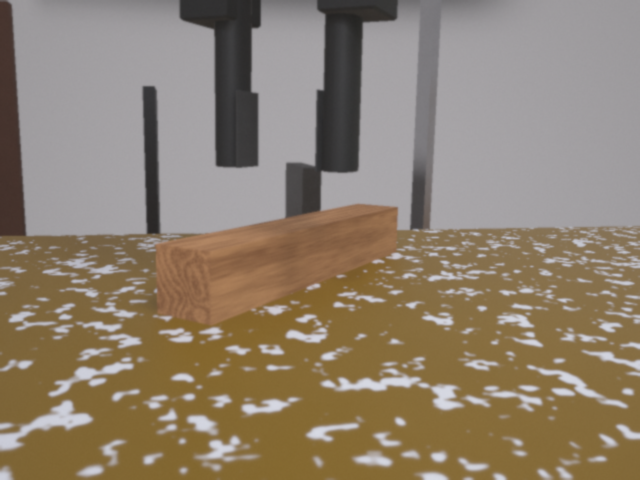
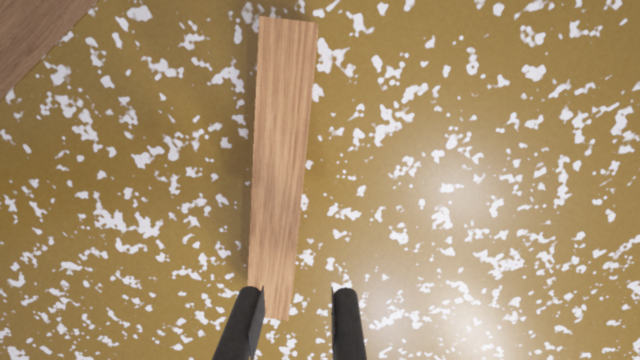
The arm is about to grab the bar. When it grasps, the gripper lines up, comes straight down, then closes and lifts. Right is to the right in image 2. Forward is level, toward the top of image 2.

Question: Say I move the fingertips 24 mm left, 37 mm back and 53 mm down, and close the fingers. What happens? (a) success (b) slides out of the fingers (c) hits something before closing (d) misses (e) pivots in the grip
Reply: a

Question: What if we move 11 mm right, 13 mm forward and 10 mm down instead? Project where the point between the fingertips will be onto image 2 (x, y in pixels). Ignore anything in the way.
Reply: [317, 270]

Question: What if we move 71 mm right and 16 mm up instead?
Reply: [435, 322]

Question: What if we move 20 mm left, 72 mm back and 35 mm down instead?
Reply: [276, 348]

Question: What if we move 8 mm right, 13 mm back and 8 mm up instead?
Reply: [311, 329]
